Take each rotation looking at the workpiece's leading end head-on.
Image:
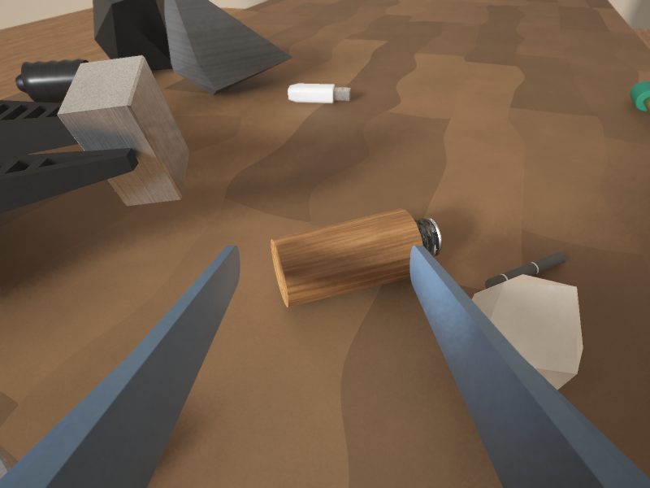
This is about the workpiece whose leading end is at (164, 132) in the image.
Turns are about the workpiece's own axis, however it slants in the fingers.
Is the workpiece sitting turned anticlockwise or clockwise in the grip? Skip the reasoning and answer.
Anticlockwise

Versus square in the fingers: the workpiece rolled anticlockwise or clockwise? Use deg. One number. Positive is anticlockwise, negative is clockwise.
+16
